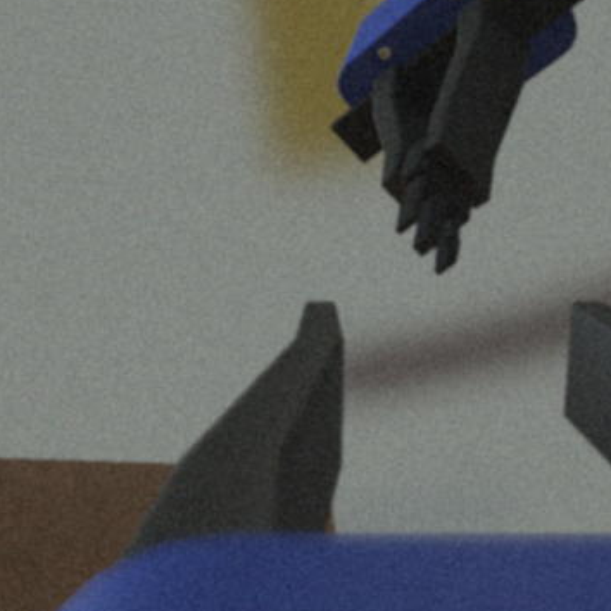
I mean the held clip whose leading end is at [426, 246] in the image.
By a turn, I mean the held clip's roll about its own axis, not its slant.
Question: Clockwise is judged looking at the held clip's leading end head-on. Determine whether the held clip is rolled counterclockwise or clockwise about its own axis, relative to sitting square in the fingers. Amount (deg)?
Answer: 3° counterclockwise
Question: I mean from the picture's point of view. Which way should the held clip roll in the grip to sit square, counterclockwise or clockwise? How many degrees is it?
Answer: 3° clockwise
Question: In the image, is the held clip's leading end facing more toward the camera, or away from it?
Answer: toward
